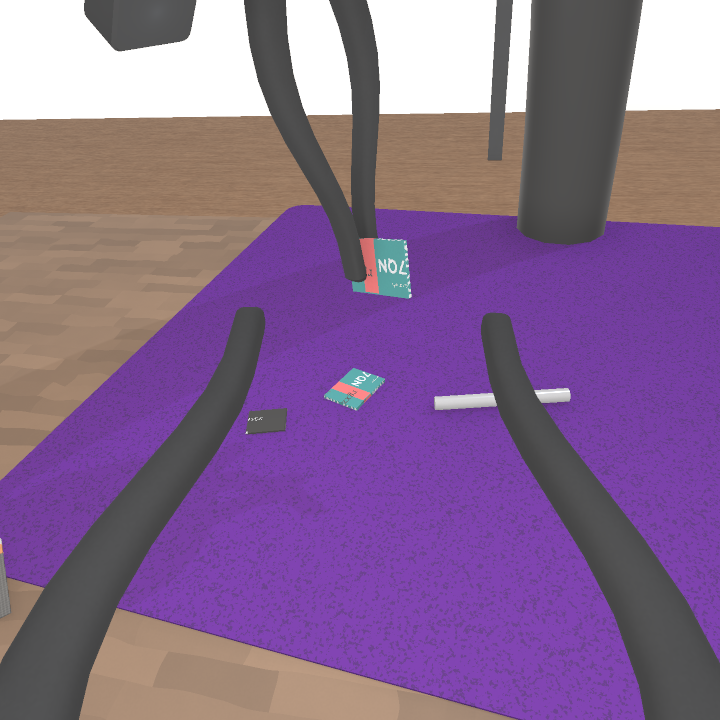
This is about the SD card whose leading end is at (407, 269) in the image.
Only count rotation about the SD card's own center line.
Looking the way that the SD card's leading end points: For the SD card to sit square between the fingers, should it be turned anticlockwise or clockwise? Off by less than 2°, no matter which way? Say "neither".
Clockwise
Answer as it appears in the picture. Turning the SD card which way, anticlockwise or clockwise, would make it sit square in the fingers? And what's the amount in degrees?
9° anticlockwise
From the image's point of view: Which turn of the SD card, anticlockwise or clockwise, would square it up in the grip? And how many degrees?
9° anticlockwise
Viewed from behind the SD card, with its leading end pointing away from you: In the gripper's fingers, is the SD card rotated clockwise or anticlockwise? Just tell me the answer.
Anticlockwise
